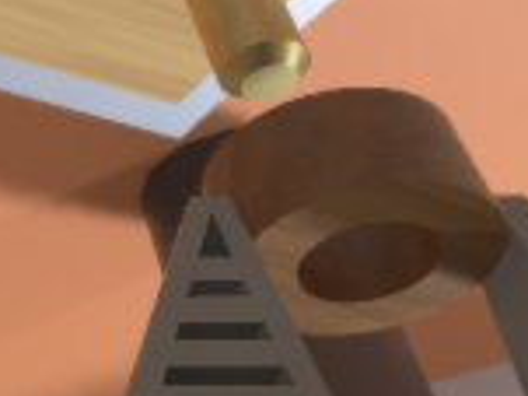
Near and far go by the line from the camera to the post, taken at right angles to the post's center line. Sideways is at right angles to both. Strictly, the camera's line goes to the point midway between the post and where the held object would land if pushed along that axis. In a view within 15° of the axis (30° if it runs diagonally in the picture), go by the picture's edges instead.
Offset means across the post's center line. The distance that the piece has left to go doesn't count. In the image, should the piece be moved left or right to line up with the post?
Left
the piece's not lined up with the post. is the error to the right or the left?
to the right
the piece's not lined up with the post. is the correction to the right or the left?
to the left
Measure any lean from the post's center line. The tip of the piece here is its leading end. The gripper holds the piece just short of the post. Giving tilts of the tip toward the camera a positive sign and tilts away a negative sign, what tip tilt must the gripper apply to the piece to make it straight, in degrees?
+3.9°
